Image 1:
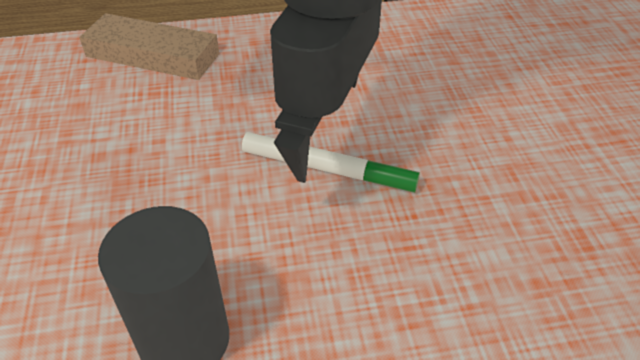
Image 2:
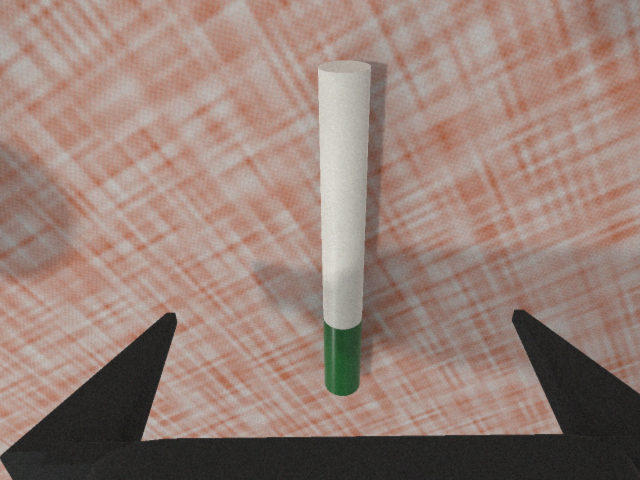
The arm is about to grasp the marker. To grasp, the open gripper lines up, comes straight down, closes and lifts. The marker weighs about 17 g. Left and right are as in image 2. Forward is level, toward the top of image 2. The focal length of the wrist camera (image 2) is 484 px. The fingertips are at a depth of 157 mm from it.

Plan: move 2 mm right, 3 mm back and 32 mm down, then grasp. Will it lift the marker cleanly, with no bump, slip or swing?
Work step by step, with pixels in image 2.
Open fingertips: (202, 265) and (486, 262)
Their height above the table: 9 mm
Way in: clear.
The fingers overlap it by 7 mm from their tips.
Width at the pads: 15 mm
Once gripped, the pads press on it about 5° from head-on.
Weight: about 17 g
Center of mass: (343, 257), 3 mm horizontally from the middle of where it's gripped
The pads can hold that.
Answer: Yes.

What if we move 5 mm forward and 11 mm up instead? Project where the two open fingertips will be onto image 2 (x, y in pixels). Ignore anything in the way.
(165, 330) and (528, 326)

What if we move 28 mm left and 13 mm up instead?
(73, 346) and (435, 343)
